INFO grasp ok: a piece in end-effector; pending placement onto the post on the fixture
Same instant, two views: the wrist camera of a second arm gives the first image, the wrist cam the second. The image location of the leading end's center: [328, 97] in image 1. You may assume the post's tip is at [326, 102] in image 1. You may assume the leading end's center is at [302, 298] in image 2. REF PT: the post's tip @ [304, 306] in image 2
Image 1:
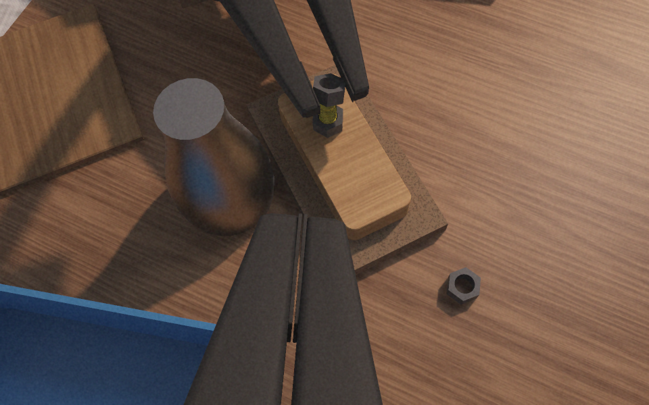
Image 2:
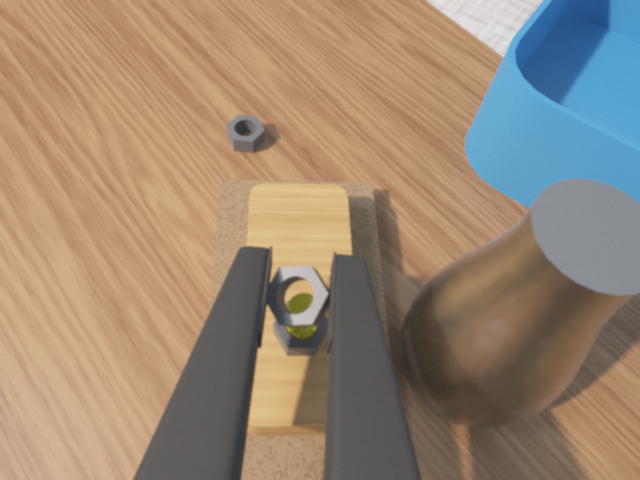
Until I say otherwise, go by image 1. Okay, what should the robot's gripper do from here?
Swing the piece's upper end 9° left and 23° closer to the camera, pivoting on its leading end. Move the piece 0.7 mm left. Then push it straight on.
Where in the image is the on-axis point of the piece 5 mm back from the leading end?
[329, 86]
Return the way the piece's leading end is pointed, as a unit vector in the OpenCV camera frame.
[-0.09, 0.71, 0.70]
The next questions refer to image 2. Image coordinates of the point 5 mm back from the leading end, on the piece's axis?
[297, 296]
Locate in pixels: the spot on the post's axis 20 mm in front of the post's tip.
[308, 268]
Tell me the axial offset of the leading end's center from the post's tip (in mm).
4.0 mm
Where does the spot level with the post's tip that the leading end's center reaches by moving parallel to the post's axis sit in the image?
[301, 305]
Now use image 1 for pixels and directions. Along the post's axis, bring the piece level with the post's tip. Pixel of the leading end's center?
[328, 102]
